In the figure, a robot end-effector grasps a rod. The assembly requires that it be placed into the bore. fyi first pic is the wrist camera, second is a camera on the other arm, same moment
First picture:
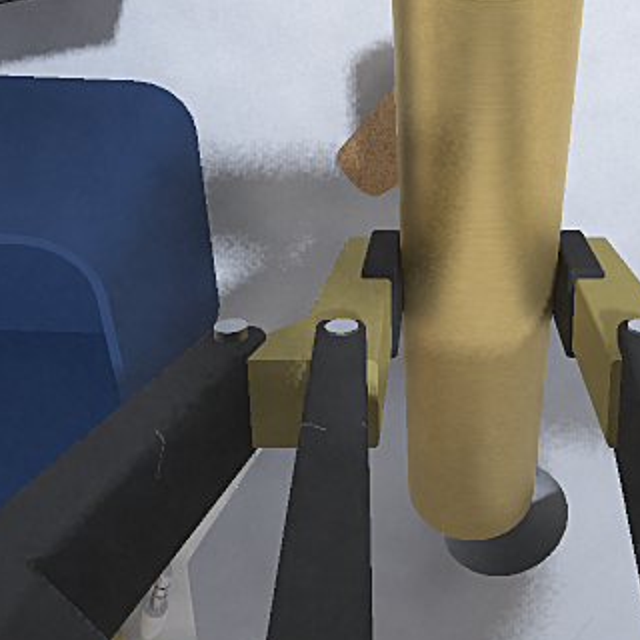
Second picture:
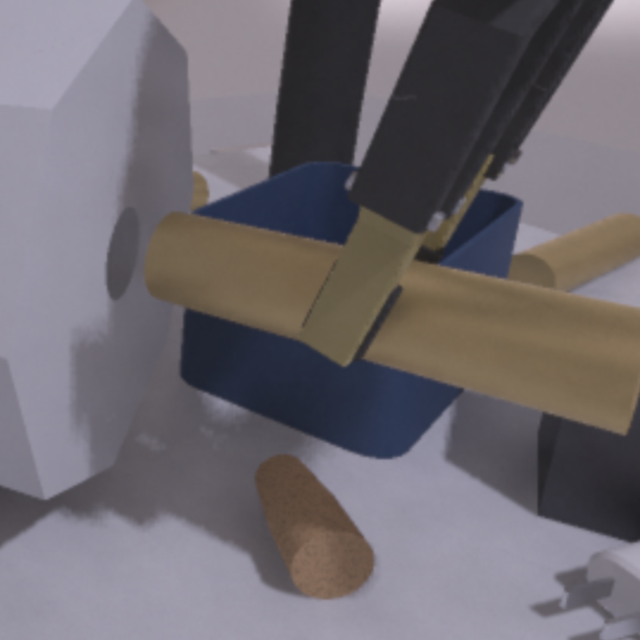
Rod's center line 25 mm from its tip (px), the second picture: (241, 273)
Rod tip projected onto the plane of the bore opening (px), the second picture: (128, 248)
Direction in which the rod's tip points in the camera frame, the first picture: [0.00, 0.84, 0.55]
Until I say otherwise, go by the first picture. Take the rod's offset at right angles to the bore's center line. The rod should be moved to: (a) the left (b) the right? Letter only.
b
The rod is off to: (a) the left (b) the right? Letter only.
a
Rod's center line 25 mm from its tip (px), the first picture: (473, 409)
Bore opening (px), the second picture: (123, 253)
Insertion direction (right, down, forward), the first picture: [0.23, 0.83, 0.51]
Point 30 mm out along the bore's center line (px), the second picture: (215, 270)
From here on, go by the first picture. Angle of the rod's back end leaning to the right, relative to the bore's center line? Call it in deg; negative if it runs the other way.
+12.8
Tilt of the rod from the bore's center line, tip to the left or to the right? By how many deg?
12.8° left
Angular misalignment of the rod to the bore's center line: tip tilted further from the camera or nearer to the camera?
Further
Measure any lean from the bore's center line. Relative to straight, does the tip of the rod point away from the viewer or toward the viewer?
away
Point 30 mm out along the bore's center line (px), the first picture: (477, 431)
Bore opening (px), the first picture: (503, 514)
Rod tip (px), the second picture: (168, 255)
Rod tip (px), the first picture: (471, 482)
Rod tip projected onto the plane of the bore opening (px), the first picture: (483, 518)
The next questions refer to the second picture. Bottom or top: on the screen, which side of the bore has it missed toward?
top
